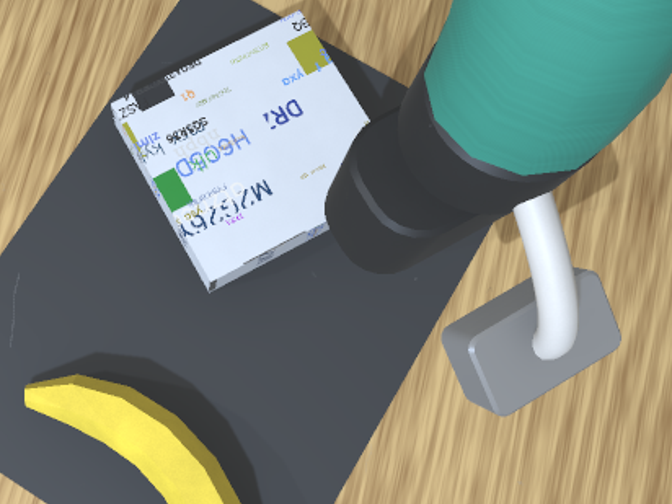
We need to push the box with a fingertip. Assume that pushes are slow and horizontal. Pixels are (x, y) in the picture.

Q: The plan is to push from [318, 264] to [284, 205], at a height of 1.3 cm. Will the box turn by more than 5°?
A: No.
